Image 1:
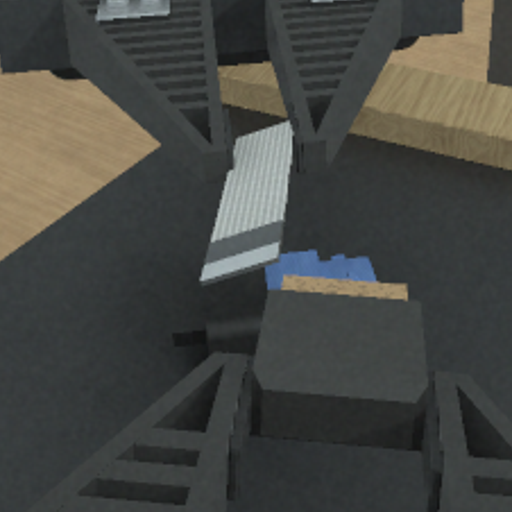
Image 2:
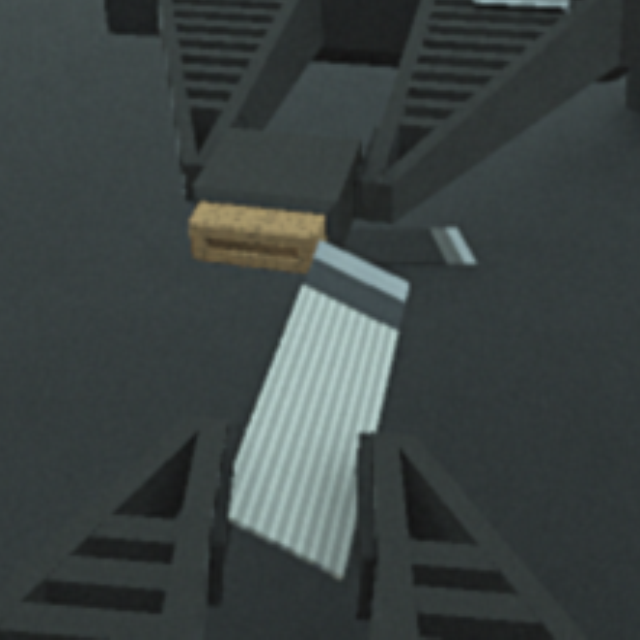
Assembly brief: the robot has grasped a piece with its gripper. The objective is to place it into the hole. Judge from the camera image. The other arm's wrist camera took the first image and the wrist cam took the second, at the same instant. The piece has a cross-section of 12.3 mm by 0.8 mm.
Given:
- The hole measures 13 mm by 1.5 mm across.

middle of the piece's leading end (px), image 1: (239, 271)
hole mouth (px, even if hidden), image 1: (343, 297)
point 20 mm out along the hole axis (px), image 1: (347, 227)
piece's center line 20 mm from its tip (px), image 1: (253, 199)
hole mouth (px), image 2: (252, 249)
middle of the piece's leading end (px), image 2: (363, 264)
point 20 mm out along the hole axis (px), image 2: (202, 349)
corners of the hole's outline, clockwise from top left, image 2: (205, 239), (299, 250), (299, 260), (206, 248)
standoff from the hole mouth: 2 mm
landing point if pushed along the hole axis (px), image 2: (366, 254)
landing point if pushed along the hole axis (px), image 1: (237, 279)
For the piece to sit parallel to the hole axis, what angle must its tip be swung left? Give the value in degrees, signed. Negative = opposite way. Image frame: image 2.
-1
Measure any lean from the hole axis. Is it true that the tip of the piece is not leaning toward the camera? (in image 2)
Yes
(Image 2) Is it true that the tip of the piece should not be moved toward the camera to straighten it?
No
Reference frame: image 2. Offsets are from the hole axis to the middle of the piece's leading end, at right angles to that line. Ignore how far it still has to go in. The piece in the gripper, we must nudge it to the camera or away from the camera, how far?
Away from the camera, 7 mm.
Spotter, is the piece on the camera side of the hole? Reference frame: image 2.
Yes
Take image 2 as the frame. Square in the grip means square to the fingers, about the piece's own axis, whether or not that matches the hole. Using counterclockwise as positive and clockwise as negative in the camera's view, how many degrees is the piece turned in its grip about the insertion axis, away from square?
-19°
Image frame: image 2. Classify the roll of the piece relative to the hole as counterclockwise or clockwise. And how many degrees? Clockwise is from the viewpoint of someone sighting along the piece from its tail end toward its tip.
24° clockwise
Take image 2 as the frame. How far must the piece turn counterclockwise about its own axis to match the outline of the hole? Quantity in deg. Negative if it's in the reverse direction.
24
